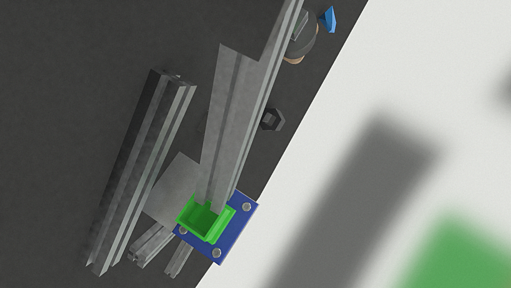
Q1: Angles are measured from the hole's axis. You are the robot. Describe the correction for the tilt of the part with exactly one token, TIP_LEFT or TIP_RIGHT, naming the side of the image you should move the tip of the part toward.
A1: TIP_RIGHT

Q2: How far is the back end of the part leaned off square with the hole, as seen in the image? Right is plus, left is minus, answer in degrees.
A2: 15°

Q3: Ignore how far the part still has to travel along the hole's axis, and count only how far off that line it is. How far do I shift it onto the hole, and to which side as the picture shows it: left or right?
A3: 7.8 mm to the left

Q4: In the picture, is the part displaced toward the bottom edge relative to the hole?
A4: No

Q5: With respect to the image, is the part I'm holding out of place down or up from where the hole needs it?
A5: up

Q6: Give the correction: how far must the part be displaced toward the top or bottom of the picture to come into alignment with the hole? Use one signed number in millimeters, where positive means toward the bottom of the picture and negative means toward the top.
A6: +9.0 mm

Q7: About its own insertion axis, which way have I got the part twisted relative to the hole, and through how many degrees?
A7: Counterclockwise, through 4 degrees.

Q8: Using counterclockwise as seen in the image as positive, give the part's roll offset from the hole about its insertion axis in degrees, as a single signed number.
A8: 4

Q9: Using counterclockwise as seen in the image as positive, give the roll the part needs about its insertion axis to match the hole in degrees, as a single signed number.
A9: -4

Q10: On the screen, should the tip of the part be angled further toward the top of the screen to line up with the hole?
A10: Yes

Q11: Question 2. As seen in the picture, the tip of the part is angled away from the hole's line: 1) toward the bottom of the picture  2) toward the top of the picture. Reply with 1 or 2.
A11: 1
